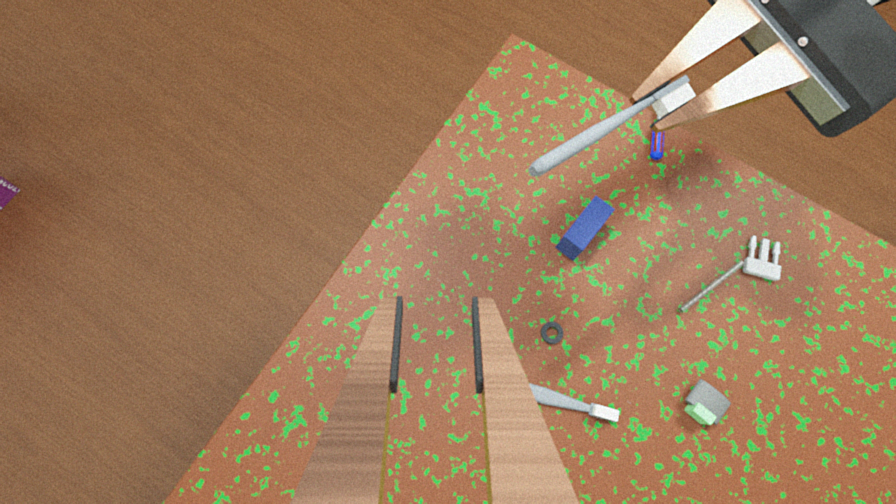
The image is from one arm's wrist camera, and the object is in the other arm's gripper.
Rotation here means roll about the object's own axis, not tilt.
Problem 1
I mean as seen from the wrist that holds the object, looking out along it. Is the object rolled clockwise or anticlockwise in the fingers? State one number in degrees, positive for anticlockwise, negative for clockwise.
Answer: +8.8

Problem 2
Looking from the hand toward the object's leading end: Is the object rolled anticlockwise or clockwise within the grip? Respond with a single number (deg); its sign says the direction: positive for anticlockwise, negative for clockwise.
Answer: +8.8

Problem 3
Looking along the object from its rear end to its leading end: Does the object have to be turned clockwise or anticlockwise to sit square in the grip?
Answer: Clockwise
